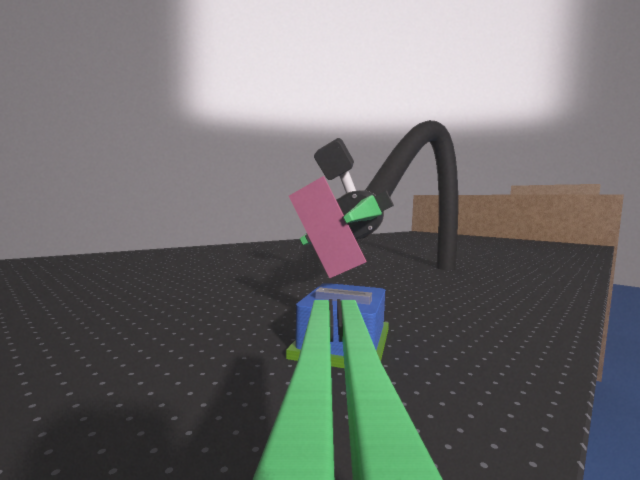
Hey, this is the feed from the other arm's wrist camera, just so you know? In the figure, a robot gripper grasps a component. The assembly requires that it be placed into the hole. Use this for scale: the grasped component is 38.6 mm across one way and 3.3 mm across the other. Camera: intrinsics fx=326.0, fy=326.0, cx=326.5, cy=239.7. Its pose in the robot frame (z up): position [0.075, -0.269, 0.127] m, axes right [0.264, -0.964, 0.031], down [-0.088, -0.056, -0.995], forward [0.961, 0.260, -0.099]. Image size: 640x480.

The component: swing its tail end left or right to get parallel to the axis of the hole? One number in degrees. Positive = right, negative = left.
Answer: 28
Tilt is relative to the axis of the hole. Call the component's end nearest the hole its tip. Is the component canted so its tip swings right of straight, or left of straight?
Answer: Right
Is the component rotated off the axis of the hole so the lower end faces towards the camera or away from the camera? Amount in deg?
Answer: towards, 2°
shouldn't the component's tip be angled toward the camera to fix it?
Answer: no
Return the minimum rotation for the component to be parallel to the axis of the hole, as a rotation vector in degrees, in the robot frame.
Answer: [28, 4, 0]
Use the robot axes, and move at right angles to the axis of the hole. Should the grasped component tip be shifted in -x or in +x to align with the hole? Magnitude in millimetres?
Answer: Can't tell exactly from this view: probably between 16.0 mm -x and 4.0 mm -x. I'd look again from closer, or from another side.
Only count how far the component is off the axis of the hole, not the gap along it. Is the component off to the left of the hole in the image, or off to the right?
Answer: It's off to the right.
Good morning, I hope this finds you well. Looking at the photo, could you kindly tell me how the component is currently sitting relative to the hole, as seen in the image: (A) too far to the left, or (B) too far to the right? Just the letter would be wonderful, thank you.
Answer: B
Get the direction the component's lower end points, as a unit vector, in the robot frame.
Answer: [0.06, -0.47, -0.88]
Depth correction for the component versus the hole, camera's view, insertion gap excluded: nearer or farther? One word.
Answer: nearer
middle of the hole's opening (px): (343,291)
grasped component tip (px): (347,270)
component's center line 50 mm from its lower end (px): (323,221)
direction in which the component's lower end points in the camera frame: [0.45, 0.89, 0.02]
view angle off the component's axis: 82°
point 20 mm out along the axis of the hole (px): (344,269)
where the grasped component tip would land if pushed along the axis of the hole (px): (347,288)
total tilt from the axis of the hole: 29°
